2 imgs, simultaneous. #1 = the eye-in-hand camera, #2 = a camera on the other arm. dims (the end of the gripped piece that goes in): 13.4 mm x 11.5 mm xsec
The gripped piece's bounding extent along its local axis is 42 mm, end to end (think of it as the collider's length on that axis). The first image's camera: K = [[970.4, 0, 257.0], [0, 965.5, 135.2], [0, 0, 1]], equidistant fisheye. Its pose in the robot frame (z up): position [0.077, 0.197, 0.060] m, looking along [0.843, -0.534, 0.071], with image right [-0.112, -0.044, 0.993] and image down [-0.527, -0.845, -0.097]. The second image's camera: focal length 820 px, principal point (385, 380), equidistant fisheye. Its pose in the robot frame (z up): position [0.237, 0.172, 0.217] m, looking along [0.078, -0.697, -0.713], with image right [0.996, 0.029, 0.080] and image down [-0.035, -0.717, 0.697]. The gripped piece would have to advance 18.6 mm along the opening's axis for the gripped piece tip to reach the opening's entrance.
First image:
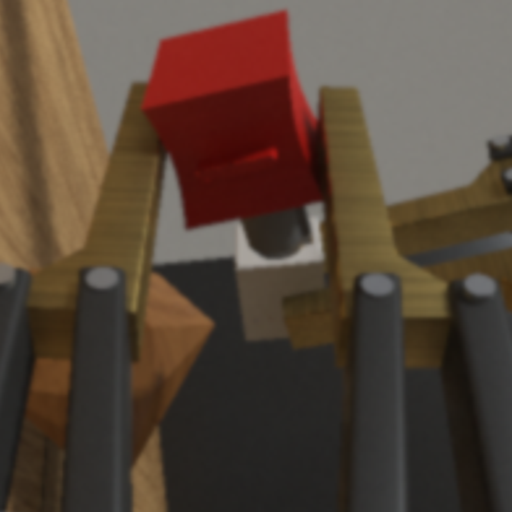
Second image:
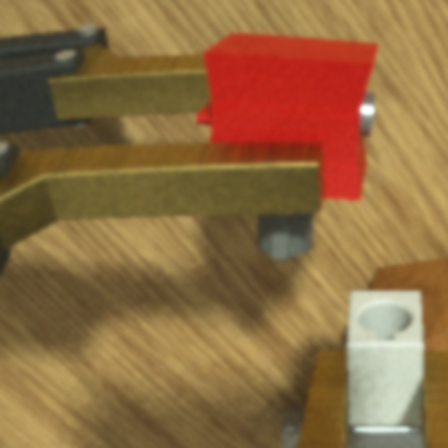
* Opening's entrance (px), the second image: (385, 316)
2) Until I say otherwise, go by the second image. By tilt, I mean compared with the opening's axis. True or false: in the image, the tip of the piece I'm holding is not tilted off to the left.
False
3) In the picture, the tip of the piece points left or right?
left
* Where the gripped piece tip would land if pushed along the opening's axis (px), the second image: (290, 317)
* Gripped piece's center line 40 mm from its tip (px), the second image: (295, 56)
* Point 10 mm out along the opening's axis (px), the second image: (385, 279)
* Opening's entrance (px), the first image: (277, 241)
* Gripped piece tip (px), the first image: (275, 238)
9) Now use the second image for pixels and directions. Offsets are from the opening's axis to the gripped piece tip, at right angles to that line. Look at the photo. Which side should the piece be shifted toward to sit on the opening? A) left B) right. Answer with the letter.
B
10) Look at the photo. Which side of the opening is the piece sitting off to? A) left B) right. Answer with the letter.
A
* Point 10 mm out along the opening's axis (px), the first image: (273, 208)
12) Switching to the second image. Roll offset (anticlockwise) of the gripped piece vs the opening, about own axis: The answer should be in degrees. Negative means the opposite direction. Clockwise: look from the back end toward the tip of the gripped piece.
-2
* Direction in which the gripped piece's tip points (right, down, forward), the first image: [0.26, 0.85, 0.46]
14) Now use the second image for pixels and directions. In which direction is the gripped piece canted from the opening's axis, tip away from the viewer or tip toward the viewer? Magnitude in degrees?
Toward, 9 degrees
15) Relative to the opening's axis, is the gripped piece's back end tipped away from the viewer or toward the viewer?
Away
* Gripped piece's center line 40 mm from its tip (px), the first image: (222, 65)
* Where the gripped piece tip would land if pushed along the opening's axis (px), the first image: (282, 304)
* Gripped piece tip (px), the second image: (284, 246)
